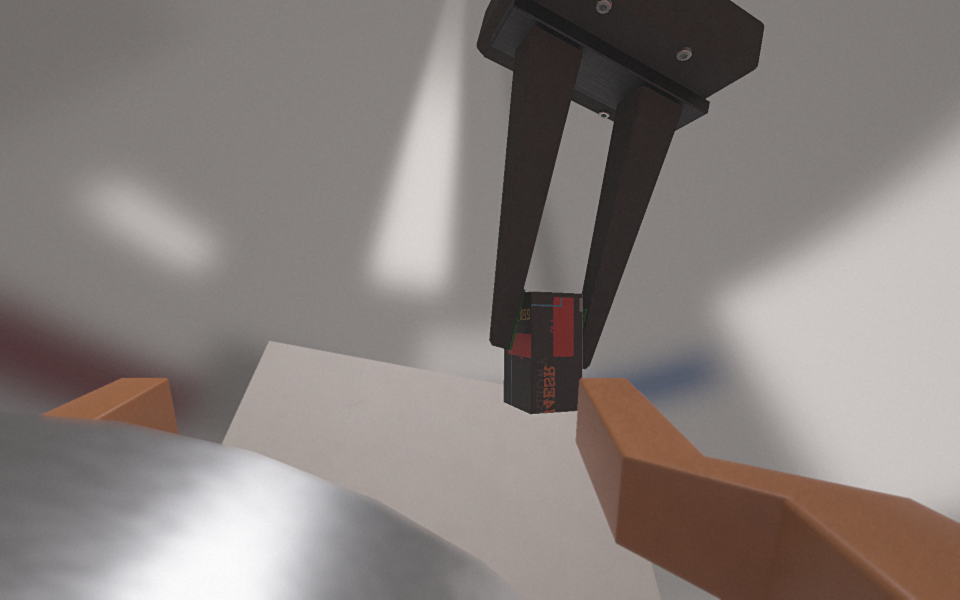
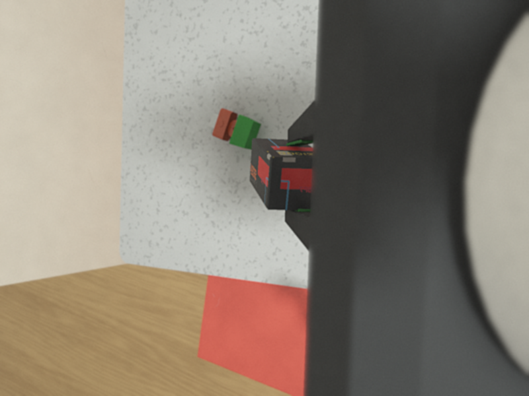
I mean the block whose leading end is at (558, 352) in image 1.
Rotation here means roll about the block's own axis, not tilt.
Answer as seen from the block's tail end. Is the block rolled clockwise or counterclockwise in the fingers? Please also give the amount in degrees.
Clockwise, 14 degrees

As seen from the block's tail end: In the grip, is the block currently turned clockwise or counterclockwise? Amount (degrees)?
Clockwise, 14 degrees

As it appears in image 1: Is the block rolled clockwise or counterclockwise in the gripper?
Counterclockwise

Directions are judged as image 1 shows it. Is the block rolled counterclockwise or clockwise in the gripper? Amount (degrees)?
Counterclockwise, 14 degrees
